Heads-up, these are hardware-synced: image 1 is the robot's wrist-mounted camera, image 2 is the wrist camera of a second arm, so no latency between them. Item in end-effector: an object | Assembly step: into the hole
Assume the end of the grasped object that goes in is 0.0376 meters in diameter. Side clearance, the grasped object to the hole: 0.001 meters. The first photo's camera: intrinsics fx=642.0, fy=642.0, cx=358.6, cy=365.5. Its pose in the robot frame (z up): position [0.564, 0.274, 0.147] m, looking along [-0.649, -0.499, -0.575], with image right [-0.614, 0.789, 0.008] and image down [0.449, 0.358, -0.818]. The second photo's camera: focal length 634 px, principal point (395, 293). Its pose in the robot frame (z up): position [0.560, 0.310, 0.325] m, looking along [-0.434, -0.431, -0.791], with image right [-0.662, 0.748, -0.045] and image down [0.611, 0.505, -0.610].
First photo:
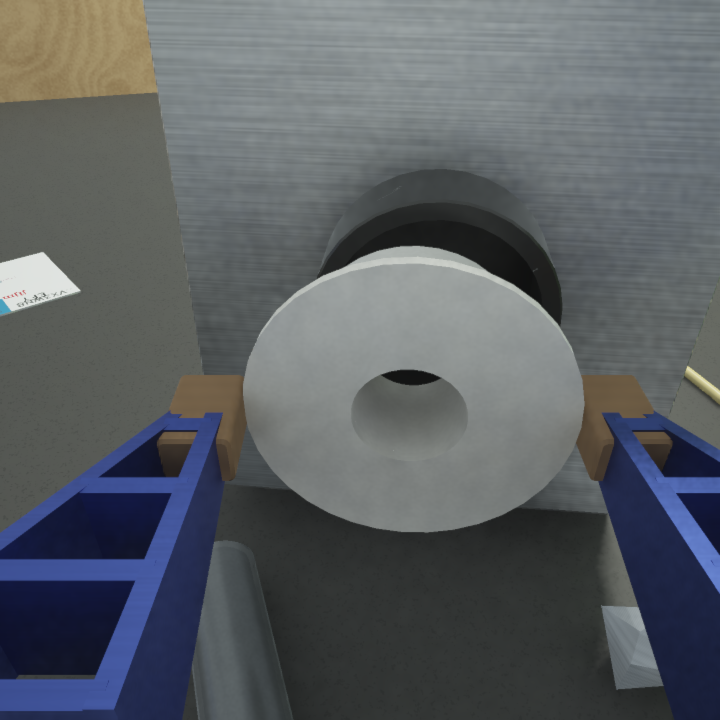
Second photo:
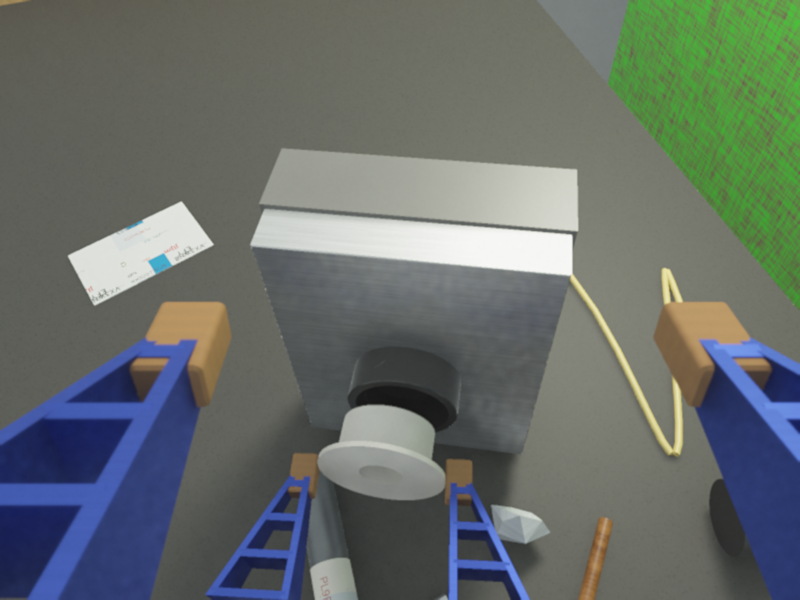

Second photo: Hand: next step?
Move the object 4 mm right. Then slide it straight in.
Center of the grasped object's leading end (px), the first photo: (412, 345)
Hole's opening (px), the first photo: (434, 320)
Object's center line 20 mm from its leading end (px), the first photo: (408, 416)
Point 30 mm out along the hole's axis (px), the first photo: (434, 423)
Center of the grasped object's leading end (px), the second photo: (389, 427)
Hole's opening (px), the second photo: (401, 409)
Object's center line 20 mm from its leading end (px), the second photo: (380, 474)
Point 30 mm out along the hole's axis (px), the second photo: (390, 478)
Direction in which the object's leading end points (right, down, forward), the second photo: [0.16, -0.78, 0.60]
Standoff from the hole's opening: 9 mm
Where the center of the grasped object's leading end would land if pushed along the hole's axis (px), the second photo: (392, 408)
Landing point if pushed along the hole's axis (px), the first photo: (413, 319)
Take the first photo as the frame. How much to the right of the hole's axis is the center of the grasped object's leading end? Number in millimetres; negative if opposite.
-4
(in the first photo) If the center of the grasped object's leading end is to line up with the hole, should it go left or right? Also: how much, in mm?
Right, 4 mm
